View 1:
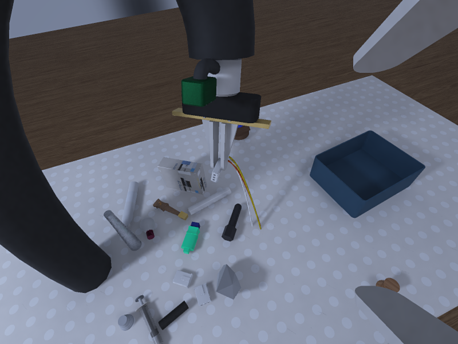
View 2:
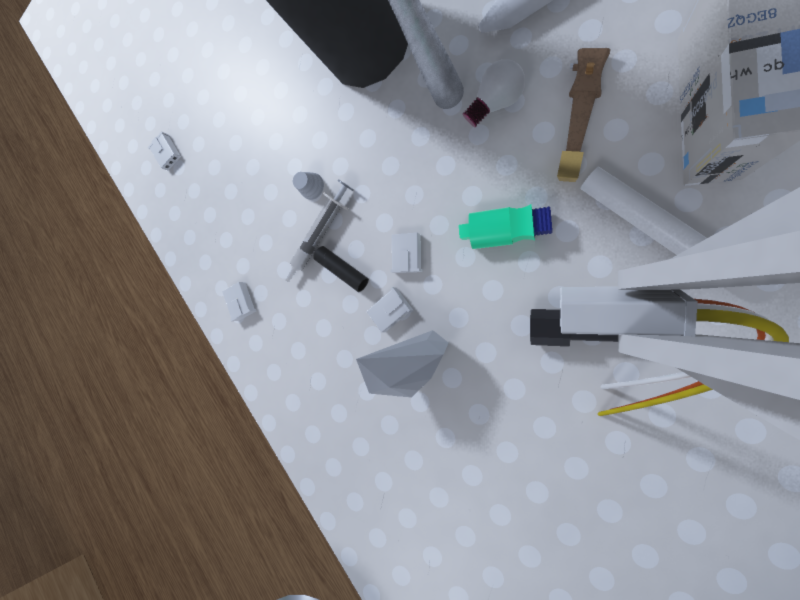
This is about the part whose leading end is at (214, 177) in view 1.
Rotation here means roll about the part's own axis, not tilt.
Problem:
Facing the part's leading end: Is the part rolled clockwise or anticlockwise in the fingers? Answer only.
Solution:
Clockwise

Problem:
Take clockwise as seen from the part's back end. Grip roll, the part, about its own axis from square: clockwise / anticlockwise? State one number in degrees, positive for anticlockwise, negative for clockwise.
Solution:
13
